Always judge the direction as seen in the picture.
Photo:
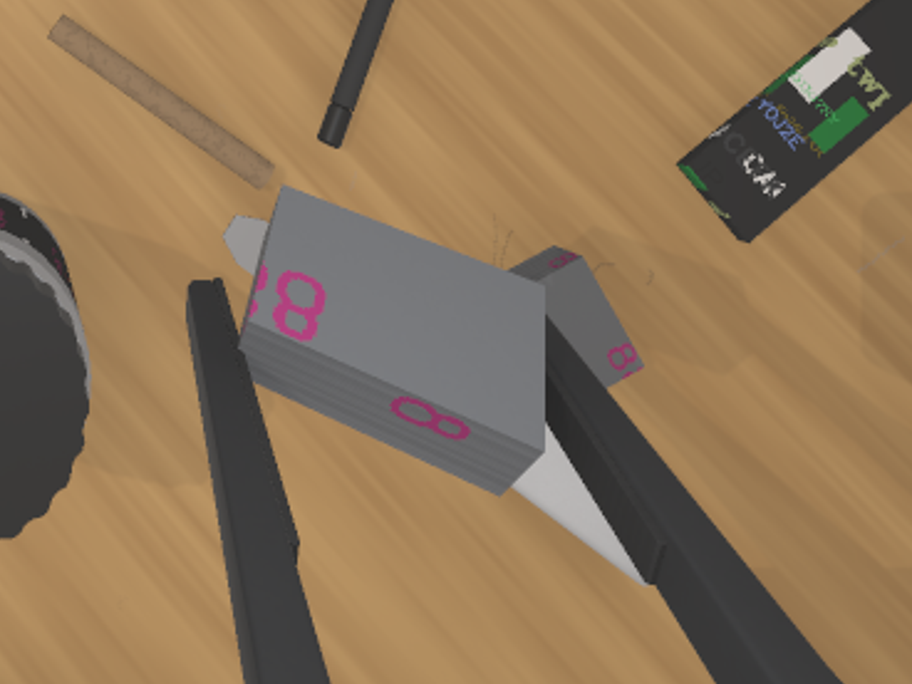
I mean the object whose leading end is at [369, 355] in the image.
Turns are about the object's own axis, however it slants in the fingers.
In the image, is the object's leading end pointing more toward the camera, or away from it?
Away
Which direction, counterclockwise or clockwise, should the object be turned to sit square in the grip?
Counterclockwise
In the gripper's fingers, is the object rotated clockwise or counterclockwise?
Clockwise
